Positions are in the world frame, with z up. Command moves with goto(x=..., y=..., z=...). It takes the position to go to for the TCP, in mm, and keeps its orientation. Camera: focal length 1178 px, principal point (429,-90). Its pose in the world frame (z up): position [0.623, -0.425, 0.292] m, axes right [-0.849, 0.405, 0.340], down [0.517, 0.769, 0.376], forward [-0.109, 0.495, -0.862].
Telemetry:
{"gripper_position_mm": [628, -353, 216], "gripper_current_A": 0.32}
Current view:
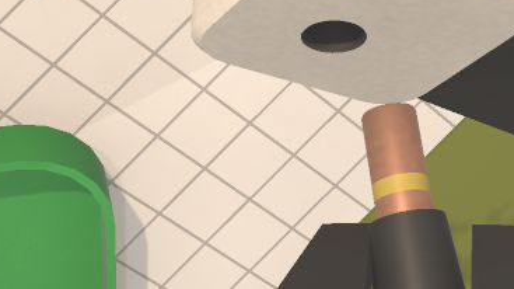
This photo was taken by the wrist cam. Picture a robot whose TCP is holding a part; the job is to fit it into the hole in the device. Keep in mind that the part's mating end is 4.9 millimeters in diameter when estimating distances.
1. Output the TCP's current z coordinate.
216
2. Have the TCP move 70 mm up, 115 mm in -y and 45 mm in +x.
goto(x=673, y=-468, z=286)
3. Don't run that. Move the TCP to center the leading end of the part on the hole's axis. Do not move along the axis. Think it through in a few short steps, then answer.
Now at [628, -353, 216]
Move by [3, -5, 1]
x: 628 + 3 = 631
y: -353 - 5 = -358
z: 216 + 1 = 217
=> goto(x=631, y=-358, z=217)
